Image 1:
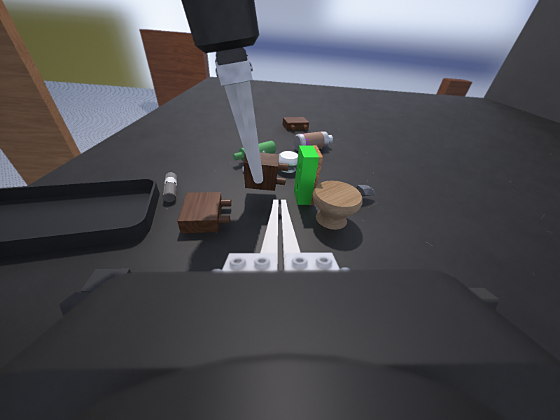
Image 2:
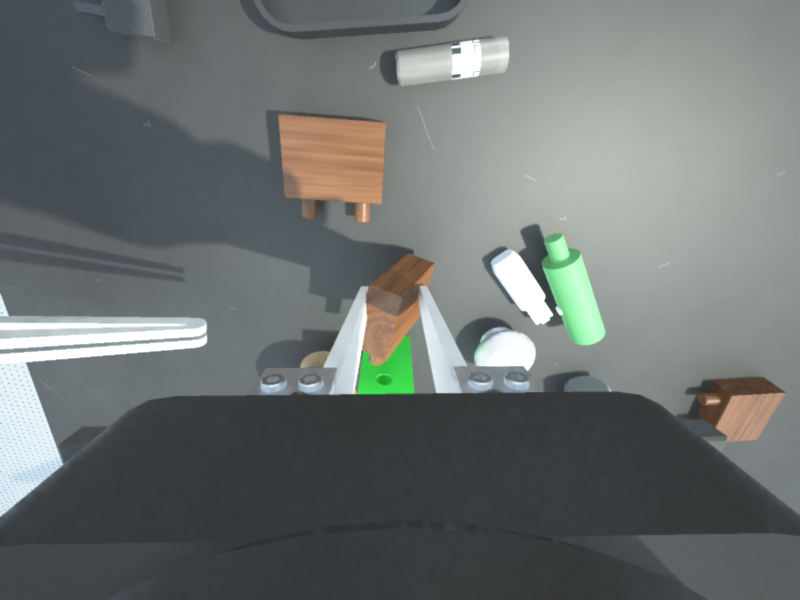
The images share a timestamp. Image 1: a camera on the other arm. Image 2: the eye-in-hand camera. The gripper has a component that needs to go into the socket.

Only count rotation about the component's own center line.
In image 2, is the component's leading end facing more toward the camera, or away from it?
Away
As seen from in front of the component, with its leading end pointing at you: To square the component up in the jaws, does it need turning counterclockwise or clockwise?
Clockwise
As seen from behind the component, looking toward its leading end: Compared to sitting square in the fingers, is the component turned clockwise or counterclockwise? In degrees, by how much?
24° clockwise
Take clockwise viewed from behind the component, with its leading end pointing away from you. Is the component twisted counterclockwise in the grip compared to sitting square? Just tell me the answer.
No
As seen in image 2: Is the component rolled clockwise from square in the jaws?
Yes
